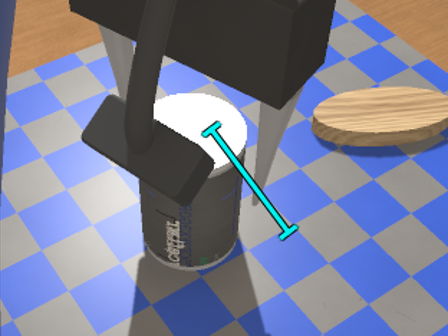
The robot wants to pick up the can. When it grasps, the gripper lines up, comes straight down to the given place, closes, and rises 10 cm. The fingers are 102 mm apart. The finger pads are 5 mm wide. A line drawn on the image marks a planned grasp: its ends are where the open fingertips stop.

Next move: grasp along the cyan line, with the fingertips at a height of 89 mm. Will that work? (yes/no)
no
